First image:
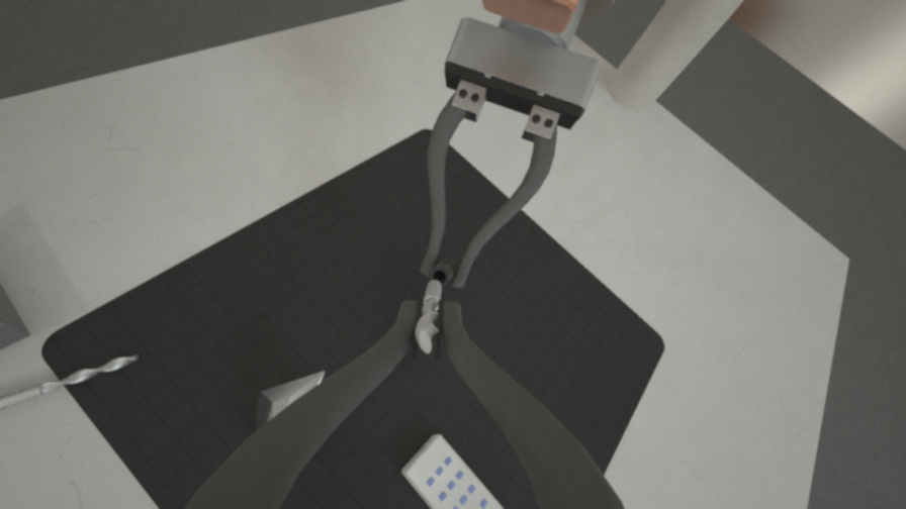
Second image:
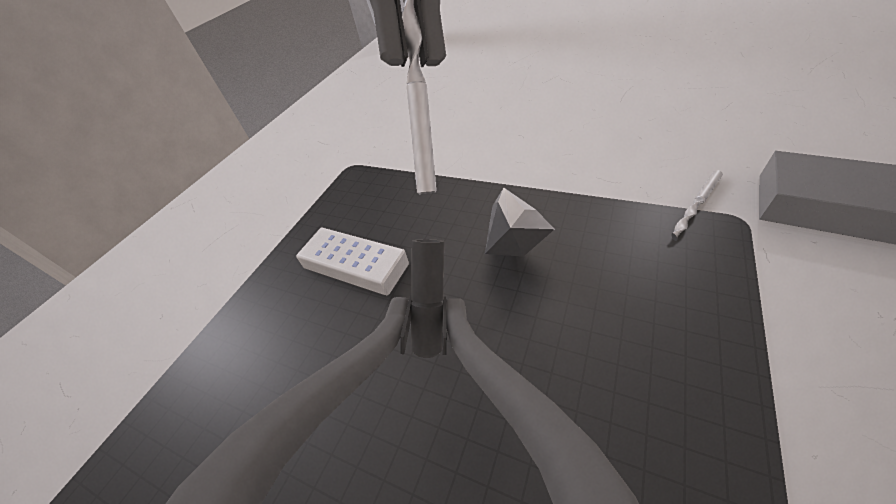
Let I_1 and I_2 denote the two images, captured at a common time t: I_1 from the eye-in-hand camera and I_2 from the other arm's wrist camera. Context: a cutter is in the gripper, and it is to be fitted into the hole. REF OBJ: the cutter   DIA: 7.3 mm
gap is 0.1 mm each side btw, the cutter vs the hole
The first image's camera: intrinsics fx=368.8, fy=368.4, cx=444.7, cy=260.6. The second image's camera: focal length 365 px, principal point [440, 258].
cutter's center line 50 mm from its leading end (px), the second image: [413, 48]
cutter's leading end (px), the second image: [427, 193]
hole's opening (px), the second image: [428, 240]
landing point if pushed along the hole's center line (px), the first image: [438, 281]
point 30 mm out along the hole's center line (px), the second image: [429, 158]
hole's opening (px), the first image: [438, 277]
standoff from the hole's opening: 17.4 mm
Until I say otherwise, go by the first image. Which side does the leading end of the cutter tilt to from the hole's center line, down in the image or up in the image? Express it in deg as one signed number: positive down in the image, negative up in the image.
-0.2
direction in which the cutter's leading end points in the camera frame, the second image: [0.09, 0.98, 0.18]
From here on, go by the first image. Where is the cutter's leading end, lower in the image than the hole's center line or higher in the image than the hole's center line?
lower
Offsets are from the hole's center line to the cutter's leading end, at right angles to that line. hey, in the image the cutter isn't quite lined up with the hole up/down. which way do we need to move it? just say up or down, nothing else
up
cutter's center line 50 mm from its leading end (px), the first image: [430, 310]
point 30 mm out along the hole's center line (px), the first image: [430, 286]
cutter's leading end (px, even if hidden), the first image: [434, 286]
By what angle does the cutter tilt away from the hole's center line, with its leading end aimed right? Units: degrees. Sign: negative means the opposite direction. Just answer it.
-6.5
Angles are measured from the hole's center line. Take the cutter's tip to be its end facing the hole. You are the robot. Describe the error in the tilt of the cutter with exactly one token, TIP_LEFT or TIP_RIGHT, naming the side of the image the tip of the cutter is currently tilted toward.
TIP_LEFT
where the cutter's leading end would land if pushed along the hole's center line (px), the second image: [426, 240]
